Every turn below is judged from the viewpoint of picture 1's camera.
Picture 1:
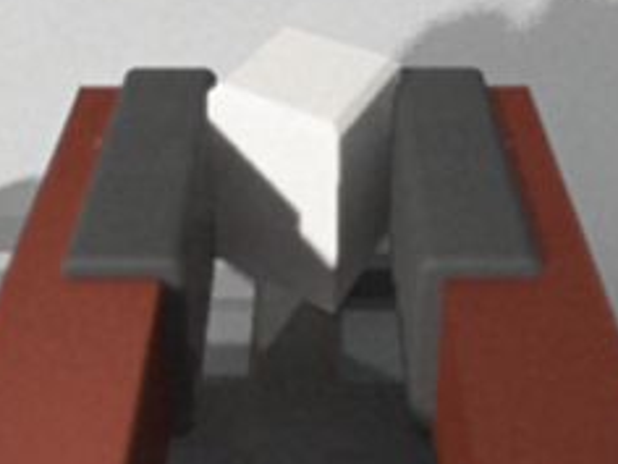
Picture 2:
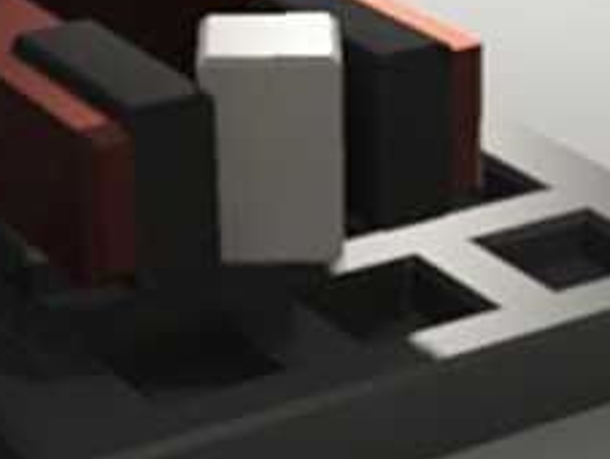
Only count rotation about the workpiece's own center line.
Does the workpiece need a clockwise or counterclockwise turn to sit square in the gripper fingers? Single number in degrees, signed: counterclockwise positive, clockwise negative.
30
